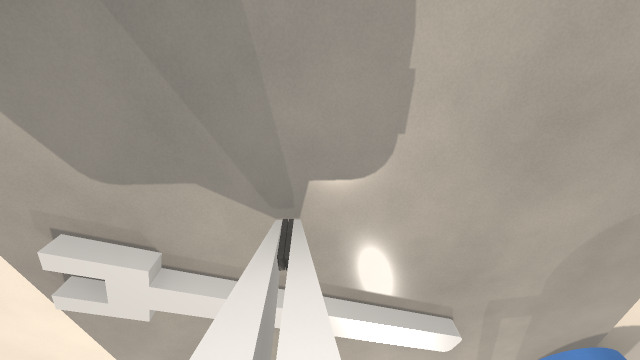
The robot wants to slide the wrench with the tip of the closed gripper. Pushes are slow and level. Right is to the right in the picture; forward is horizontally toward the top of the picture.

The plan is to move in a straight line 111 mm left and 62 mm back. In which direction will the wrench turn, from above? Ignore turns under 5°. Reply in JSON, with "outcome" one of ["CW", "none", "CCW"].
{"outcome": "CCW"}

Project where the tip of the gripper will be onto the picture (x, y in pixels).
(84, 321)

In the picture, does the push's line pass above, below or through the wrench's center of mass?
Above it
